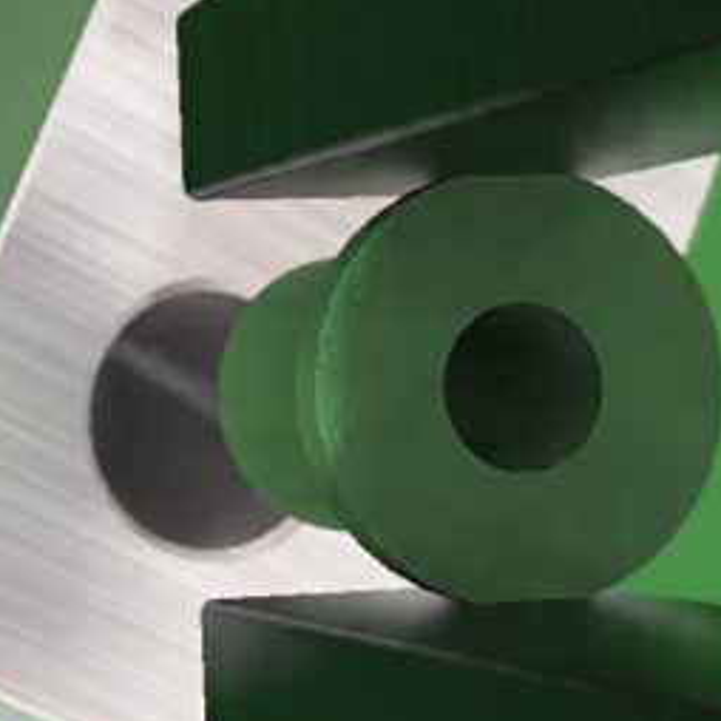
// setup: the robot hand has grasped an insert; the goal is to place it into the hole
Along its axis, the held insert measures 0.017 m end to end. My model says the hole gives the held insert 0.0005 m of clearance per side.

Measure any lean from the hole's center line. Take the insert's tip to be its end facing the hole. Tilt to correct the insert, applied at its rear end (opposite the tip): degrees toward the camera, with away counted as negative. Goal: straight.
-6°

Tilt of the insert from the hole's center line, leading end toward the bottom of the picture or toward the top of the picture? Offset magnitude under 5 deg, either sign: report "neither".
neither

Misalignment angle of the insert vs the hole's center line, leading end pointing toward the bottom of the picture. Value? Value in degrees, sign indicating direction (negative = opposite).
-1

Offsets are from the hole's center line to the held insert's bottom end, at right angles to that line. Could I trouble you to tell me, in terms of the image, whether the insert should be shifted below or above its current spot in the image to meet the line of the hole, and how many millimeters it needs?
Below, 0.9 mm

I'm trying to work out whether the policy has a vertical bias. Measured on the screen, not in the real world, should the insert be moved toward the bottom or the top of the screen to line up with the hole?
Bottom

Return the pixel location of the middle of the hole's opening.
(215, 419)

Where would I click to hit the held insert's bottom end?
(348, 393)

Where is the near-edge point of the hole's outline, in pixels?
(94, 428)

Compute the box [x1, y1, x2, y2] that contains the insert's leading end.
[217, 256, 476, 531]

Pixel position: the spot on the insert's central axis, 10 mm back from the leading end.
(443, 390)

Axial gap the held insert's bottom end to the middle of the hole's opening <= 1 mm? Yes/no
No

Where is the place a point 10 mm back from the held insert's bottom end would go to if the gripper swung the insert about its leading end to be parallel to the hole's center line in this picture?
(462, 384)

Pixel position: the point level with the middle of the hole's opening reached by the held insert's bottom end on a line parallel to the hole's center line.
(217, 404)
